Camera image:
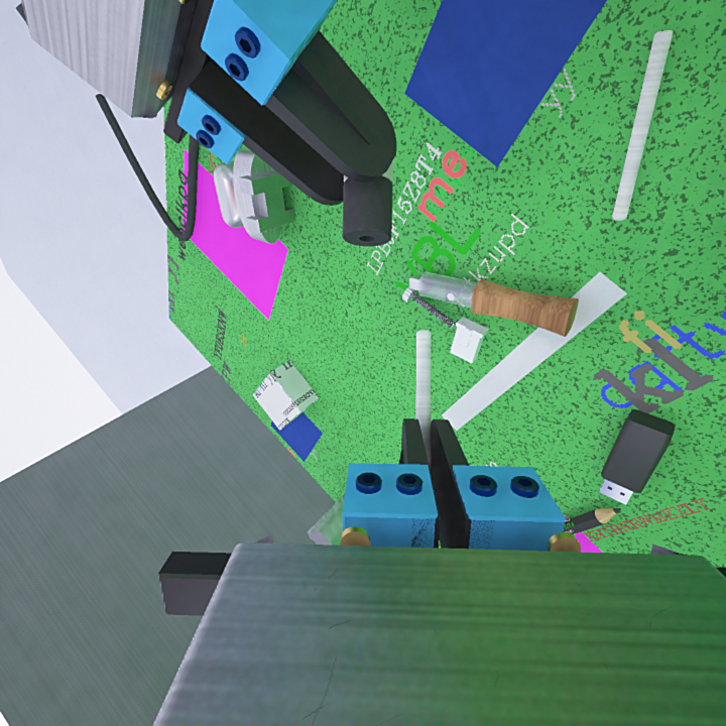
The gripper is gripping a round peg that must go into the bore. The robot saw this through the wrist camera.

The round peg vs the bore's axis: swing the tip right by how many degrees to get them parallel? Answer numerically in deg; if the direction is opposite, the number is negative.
1
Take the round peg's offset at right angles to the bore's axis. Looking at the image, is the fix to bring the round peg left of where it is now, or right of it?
The fix is to bring it left.
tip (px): [423, 331]
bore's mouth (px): [366, 238]
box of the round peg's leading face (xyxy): [418, 330, 429, 332]
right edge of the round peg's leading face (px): [429, 331]
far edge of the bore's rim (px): [367, 241]
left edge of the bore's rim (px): [359, 238]
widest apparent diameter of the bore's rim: 16 px
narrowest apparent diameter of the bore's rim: 5 px
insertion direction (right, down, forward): [0.03, -1.00, 0.06]
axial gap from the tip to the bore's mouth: 28 mm
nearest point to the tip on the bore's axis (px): [364, 329]
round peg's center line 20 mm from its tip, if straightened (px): [422, 397]
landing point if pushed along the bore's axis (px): [425, 241]
